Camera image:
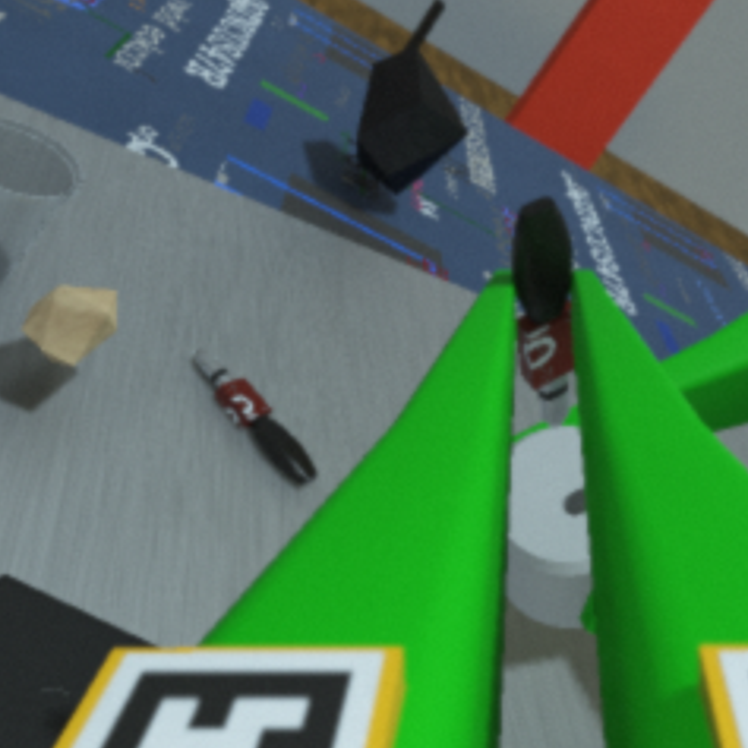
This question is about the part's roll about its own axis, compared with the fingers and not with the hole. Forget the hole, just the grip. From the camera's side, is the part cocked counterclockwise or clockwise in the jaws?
counterclockwise

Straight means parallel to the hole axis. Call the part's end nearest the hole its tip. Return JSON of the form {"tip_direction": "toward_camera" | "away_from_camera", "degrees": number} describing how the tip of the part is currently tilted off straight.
{"tip_direction": "toward_camera", "degrees": 4}

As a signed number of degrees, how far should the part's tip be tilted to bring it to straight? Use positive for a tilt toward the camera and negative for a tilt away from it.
-4°

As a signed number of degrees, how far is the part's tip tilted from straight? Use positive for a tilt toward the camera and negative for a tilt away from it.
+4°

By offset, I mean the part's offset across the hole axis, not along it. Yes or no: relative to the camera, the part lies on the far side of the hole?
Yes

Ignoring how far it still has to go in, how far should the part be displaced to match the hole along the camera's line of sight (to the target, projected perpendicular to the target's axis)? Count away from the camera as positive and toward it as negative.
-9 mm

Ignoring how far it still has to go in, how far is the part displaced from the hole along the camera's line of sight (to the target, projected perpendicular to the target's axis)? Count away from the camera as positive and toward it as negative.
+9 mm

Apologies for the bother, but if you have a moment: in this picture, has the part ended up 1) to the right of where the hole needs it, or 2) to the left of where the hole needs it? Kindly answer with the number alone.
2
